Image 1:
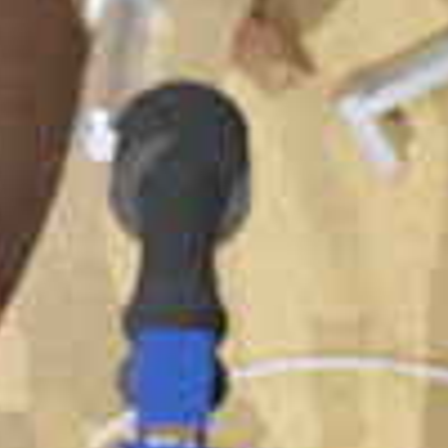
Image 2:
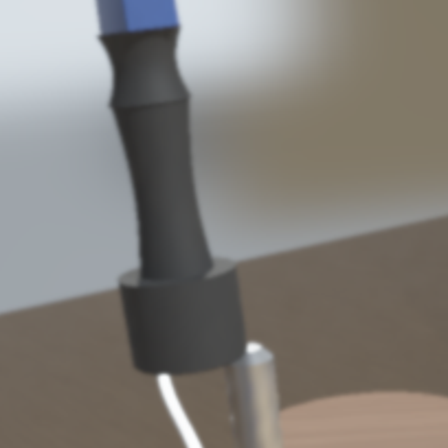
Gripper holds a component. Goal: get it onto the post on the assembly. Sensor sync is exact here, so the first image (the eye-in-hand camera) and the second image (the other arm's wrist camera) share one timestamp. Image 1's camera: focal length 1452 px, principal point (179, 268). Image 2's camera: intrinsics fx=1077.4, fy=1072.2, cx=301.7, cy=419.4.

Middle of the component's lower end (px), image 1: (182, 138)
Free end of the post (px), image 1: (103, 144)
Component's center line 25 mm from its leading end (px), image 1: (178, 248)
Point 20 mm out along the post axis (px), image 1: (90, 232)
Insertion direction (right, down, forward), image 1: [0.04, -0.61, 0.79]
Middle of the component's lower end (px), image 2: (190, 357)
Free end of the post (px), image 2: (246, 348)
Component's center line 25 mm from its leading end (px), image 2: (165, 199)
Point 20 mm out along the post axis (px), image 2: (231, 227)
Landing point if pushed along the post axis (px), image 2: (191, 365)
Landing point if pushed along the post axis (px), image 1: (183, 133)
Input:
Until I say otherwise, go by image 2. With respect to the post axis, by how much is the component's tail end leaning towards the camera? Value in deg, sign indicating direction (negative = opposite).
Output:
1.1
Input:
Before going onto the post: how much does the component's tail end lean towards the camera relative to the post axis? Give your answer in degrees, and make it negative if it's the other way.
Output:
1.1
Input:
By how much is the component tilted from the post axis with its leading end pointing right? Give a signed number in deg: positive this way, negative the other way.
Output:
0.7
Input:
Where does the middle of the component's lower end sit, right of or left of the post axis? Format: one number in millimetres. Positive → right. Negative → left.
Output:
-9
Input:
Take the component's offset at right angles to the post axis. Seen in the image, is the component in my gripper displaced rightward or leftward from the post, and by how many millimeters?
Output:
Leftward, 9 mm
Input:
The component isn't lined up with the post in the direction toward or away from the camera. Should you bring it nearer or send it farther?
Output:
Farther
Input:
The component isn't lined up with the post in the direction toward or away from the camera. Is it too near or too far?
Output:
Too near
